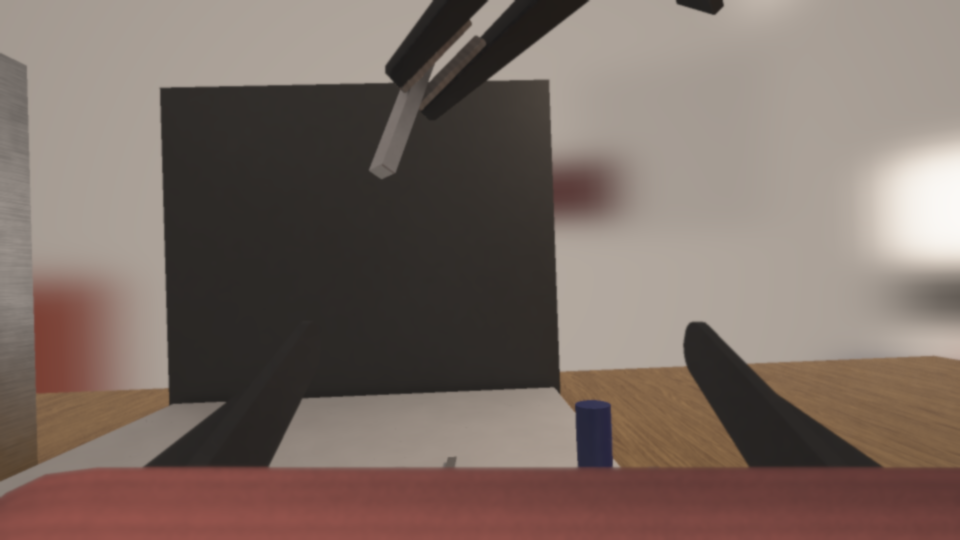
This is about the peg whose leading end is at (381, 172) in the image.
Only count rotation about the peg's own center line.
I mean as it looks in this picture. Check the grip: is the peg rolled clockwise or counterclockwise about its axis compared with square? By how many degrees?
counterclockwise, 10°
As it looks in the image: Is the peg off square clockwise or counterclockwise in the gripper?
counterclockwise
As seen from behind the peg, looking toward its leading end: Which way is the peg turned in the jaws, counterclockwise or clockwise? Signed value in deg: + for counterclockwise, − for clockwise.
-10
